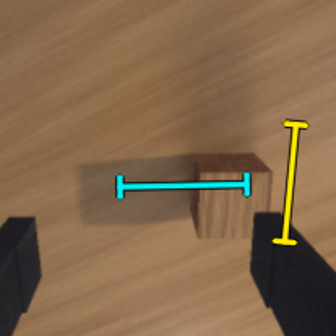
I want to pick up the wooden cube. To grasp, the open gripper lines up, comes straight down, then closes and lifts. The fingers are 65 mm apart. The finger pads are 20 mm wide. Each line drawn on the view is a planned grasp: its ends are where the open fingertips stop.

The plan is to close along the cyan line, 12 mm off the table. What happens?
A finger hits the wooden cube on the way in.
